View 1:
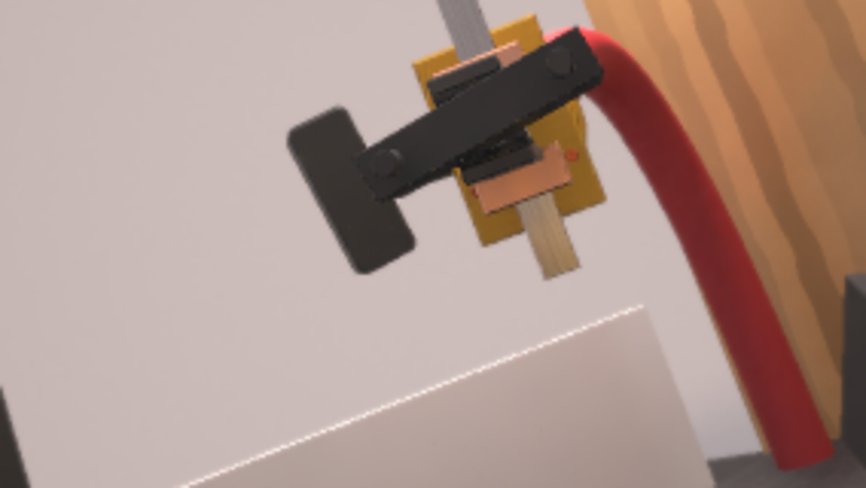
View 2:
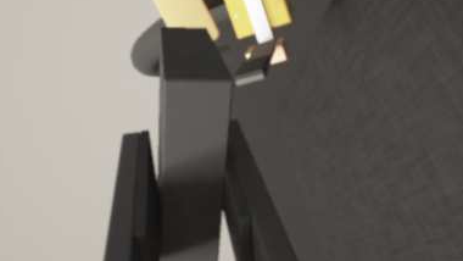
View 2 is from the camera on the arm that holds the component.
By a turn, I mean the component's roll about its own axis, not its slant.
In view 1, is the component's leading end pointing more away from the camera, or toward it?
Toward
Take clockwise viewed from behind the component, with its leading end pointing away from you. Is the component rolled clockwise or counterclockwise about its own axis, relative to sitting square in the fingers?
Clockwise
